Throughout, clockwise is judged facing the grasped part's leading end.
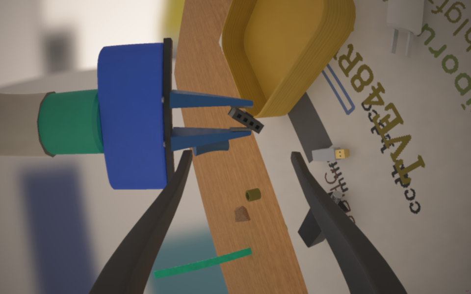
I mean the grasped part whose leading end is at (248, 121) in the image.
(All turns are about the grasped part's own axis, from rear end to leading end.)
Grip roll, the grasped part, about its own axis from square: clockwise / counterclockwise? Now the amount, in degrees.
Clockwise, 30°
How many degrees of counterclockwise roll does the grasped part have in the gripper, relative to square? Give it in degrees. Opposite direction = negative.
-30
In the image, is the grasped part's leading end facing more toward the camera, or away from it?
Toward
